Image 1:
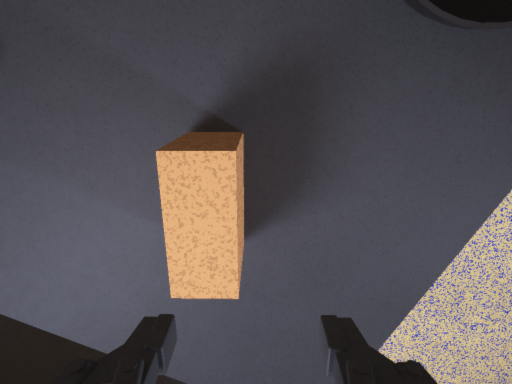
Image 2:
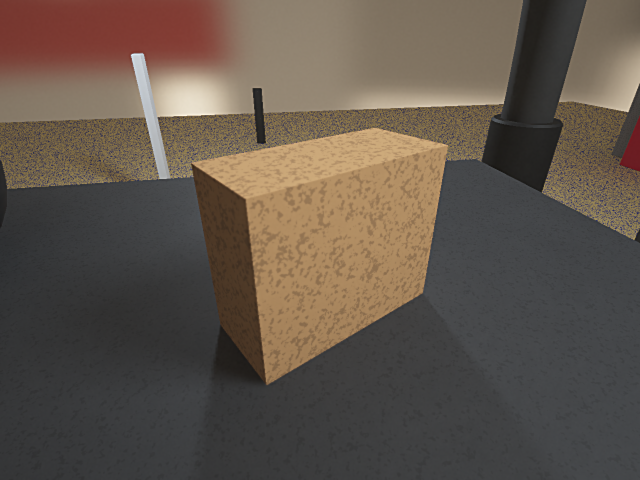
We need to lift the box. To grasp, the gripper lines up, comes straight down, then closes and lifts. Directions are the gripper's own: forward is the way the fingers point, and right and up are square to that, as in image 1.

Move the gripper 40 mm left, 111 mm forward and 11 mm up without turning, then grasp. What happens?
A finger hits the box on the way in.

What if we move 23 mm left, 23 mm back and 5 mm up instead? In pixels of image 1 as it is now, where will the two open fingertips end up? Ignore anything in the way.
[73, 373] and [253, 374]

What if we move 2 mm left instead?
[171, 327] and [313, 327]

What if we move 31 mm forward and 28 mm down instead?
[197, 325] and [303, 326]
